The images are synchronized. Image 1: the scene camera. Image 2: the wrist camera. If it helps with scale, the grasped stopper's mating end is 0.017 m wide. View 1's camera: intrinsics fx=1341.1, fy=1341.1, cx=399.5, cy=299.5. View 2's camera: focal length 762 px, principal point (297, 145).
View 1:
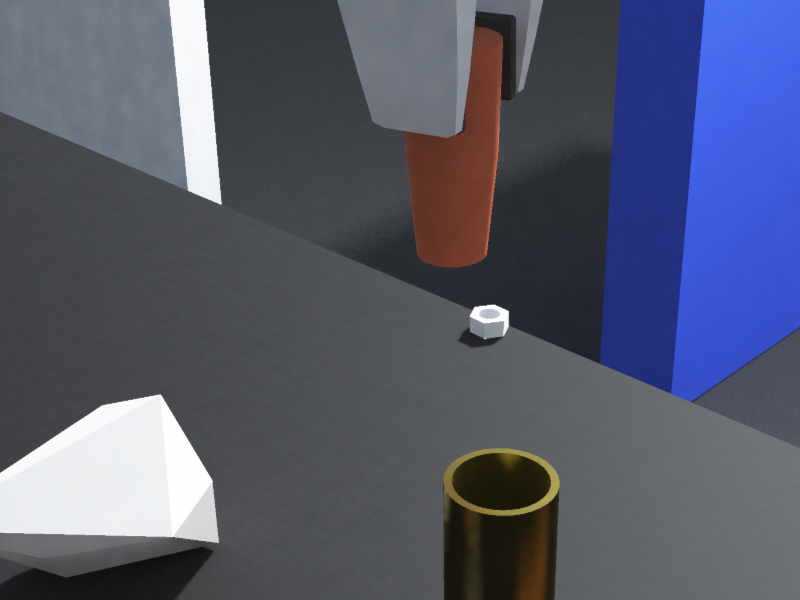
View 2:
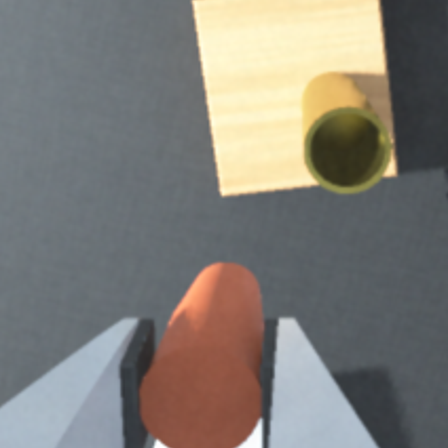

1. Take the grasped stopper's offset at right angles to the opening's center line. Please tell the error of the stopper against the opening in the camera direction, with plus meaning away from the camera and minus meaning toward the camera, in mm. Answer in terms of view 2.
+24 mm
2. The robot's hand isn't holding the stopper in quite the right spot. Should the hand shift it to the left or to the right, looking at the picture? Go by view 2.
It should shift it to the right.
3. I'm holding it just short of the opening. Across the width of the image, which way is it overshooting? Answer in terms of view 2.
To the left.
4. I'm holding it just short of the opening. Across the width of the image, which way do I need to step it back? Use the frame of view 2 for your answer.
To the right.
